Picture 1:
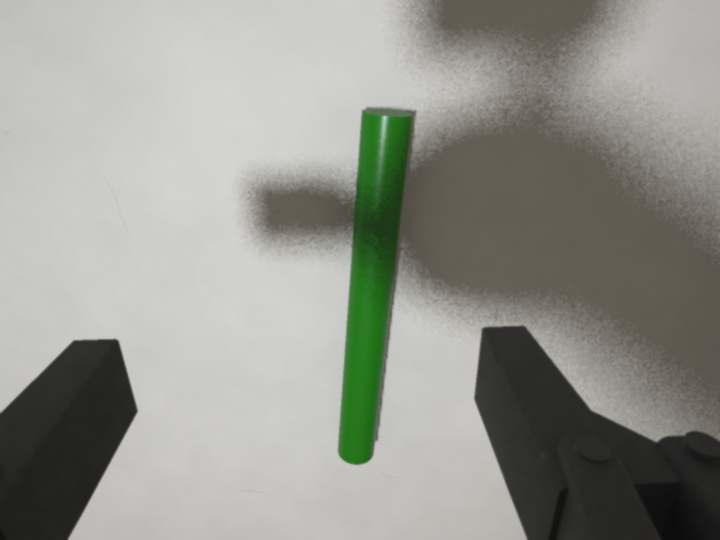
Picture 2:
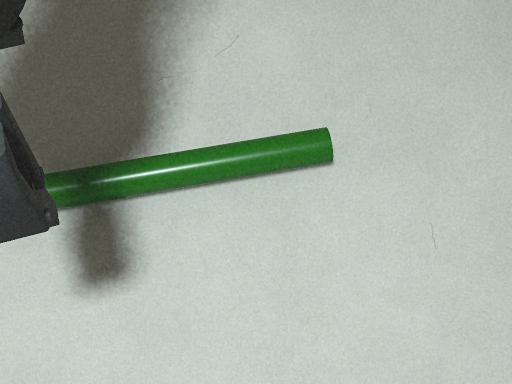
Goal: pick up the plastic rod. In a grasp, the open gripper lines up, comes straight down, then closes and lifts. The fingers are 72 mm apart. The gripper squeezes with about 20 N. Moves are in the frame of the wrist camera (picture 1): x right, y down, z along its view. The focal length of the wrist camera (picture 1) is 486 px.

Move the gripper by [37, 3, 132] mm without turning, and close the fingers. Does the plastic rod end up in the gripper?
Yes
